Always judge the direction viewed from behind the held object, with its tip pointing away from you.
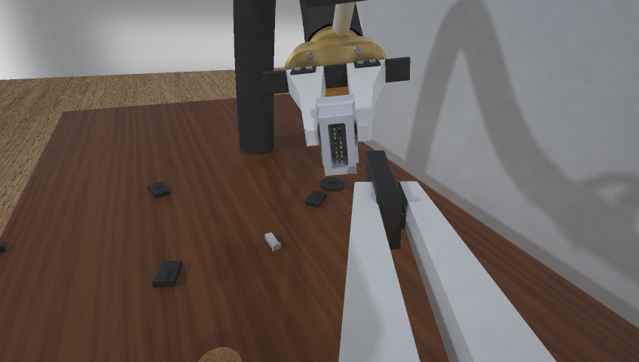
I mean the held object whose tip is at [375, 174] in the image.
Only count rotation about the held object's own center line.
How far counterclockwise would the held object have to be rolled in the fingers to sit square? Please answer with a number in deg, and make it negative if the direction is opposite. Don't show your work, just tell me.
-4
